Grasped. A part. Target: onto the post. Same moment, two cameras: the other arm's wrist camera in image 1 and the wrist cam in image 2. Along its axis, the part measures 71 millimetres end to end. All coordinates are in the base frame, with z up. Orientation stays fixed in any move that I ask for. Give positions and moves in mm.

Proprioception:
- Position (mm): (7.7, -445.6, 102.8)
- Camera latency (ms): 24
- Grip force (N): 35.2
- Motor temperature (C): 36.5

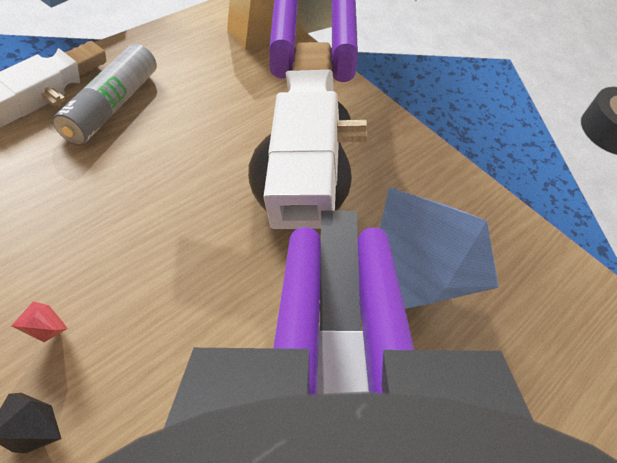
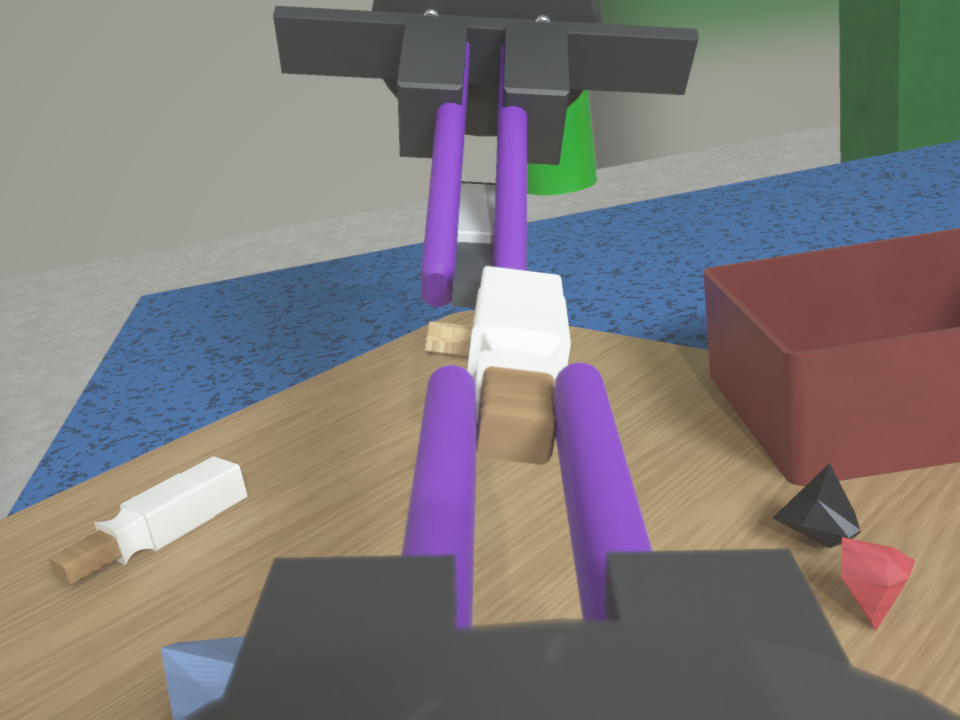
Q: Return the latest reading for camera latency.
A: 24 ms

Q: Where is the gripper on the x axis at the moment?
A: 7.7
